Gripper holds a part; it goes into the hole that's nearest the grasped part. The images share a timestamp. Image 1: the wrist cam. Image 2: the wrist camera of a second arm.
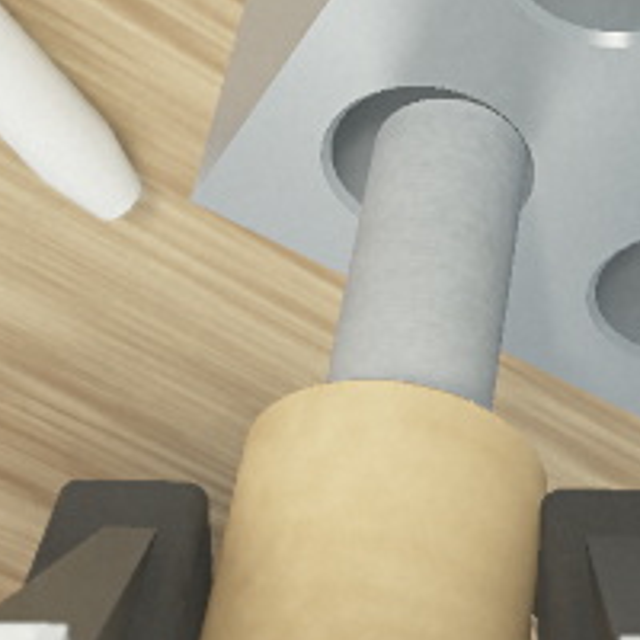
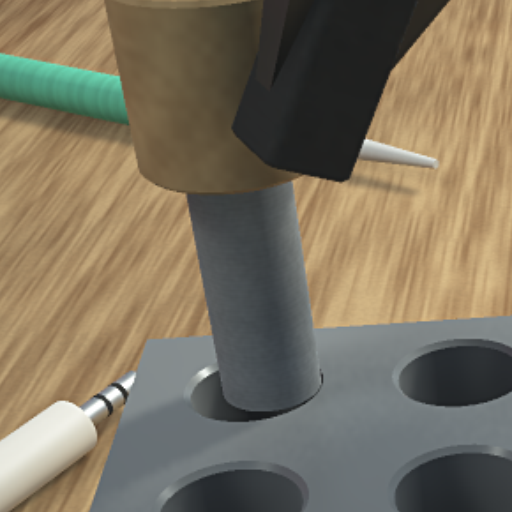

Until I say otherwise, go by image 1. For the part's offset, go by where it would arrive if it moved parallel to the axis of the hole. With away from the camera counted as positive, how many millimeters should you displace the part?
1.7 mm
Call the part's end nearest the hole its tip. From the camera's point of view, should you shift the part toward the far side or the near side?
The far side
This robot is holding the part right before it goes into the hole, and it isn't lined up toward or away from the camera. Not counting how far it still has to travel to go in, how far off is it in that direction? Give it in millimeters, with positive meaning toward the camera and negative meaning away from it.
+1.7 mm
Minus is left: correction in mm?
-1.5 mm
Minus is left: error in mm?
1.5 mm
